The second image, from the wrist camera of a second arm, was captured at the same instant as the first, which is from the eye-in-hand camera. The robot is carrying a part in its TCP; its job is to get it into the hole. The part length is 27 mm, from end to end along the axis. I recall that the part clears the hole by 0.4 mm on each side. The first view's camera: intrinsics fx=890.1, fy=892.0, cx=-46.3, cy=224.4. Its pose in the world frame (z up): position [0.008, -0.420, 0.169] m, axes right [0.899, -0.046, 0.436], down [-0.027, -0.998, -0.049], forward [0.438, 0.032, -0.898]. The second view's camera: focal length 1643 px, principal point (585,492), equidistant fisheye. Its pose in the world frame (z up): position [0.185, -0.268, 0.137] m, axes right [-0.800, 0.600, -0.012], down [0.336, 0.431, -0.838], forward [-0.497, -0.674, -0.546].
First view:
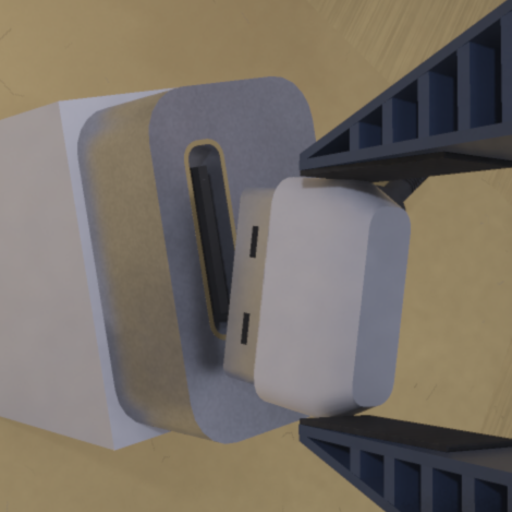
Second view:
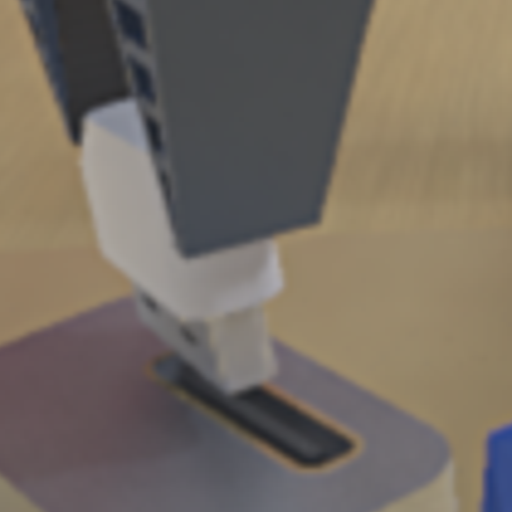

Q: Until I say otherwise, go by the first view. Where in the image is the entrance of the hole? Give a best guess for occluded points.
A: (216,239)

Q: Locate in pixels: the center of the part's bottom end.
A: (244,282)

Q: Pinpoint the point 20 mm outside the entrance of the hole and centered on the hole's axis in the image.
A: (304,234)

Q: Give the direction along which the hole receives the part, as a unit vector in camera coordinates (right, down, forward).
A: [-0.44, 0.05, 0.90]

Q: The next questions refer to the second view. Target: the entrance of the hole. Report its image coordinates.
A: (247,404)

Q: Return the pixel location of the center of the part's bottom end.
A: (203,344)

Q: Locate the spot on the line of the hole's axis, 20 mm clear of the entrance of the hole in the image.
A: (227,245)

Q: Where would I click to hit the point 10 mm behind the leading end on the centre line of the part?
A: (185,264)

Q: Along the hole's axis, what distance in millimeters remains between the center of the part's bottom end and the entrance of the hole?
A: 5.1 mm

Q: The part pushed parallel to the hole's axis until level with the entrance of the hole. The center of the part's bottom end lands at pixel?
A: (209,382)

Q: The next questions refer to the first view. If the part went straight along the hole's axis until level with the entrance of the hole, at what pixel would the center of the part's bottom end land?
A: (224,282)

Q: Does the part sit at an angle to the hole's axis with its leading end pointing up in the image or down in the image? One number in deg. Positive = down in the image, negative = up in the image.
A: -7.5

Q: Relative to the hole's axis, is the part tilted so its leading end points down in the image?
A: no

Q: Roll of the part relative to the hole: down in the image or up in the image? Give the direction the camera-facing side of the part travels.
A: up

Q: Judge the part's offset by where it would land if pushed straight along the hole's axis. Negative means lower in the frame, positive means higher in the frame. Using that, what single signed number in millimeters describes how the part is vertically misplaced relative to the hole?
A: -7.8 mm

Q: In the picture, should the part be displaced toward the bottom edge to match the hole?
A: No

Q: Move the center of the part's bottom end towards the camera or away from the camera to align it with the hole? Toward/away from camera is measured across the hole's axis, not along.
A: towards

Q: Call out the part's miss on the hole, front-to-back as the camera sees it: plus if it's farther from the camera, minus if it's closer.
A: +1.5 mm

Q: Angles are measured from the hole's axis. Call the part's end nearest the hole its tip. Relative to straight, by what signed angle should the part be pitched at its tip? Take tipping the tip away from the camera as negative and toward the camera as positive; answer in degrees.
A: -2.5°

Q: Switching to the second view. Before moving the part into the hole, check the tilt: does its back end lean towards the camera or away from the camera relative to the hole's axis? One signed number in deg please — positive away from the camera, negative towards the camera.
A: +6.2
